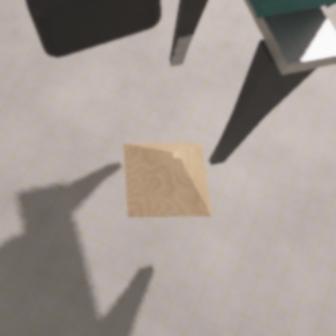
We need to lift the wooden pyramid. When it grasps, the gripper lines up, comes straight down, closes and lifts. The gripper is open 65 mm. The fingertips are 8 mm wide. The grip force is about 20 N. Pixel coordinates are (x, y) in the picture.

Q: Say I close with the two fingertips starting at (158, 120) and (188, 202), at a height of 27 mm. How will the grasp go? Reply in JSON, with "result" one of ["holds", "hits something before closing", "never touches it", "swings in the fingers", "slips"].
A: {"result": "slips"}
